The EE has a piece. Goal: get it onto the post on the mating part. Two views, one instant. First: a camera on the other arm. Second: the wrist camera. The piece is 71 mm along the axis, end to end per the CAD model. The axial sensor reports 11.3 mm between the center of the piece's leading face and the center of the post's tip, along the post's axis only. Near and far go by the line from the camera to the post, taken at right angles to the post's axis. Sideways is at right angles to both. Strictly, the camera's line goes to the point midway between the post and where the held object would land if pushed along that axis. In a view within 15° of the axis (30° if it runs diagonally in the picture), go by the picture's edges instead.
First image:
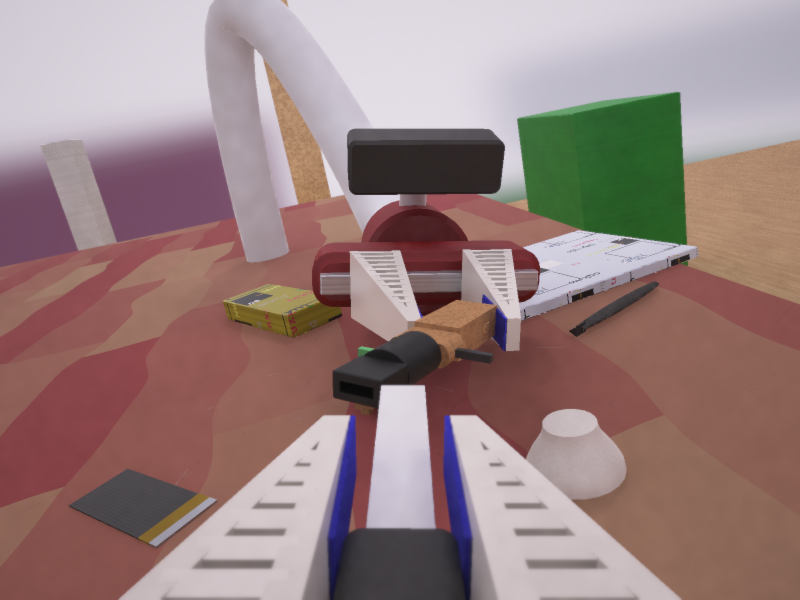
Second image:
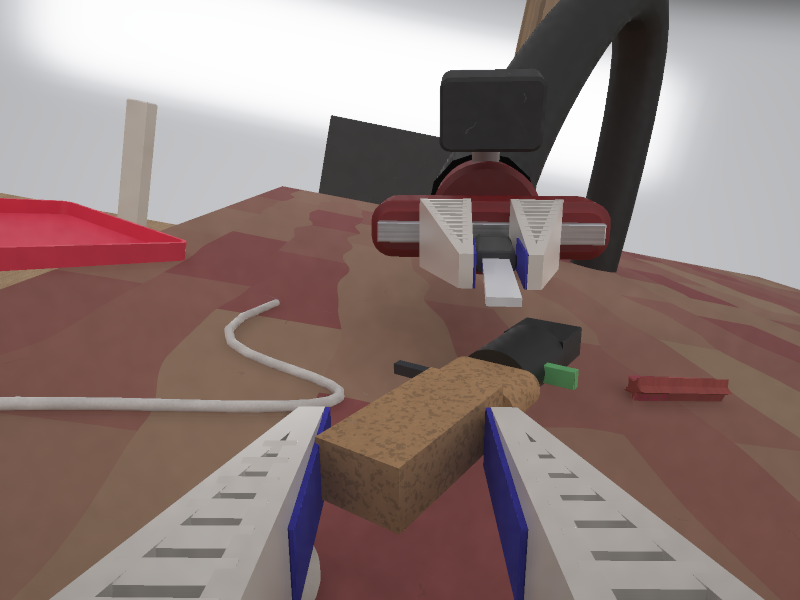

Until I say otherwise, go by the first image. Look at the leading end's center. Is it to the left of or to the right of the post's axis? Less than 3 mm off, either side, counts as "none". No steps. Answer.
left

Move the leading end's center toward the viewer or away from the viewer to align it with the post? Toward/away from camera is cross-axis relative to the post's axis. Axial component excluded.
toward

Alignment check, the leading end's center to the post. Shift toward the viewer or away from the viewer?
toward

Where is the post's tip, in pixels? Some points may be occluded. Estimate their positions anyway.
(403, 390)

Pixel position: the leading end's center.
(356, 389)

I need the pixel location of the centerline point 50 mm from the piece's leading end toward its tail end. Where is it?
(449, 333)

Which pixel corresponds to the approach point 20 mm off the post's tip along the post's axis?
(403, 357)

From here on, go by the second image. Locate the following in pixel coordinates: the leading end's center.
(552, 335)

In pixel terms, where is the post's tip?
(504, 302)

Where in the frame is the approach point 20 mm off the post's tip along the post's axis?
(509, 326)

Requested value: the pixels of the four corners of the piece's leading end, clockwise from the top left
(525, 316), (582, 326), (580, 355), (524, 344)

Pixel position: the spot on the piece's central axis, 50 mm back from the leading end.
(438, 421)

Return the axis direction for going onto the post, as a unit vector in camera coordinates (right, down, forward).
[0.11, -0.26, 0.96]

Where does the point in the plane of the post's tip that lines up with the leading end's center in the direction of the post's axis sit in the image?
(546, 321)

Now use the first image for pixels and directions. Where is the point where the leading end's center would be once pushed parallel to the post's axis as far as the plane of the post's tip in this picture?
(351, 411)
